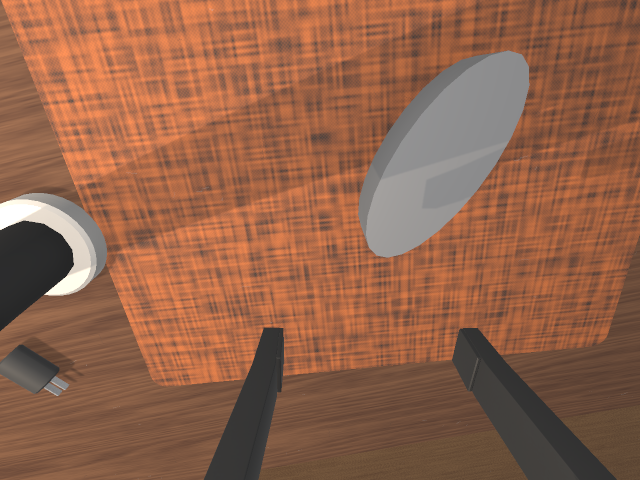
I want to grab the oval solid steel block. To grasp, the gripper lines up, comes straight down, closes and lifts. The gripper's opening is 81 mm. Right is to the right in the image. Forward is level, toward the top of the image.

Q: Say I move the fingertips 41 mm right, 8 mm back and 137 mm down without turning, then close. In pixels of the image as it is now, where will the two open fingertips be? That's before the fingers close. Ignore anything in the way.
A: [343, 238] and [438, 239]

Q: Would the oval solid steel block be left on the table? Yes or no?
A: Yes
